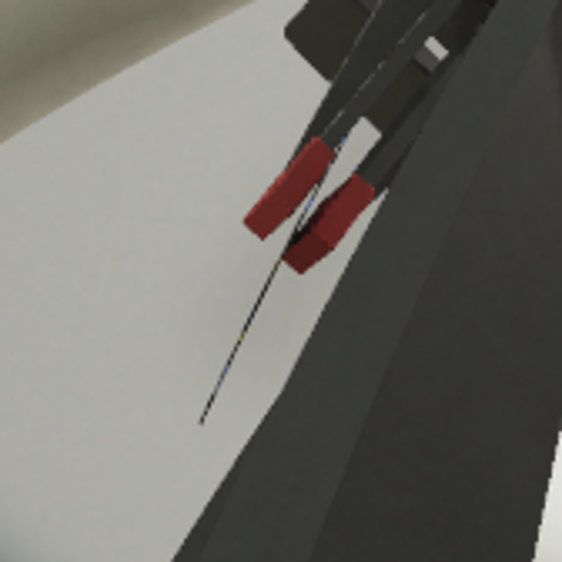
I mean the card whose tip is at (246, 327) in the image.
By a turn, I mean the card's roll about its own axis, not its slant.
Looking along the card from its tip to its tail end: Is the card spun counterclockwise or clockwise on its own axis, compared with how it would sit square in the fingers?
counterclockwise
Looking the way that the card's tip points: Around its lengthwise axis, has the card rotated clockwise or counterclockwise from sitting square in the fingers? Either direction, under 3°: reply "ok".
clockwise
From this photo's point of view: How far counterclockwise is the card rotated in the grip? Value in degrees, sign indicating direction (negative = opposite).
13.4
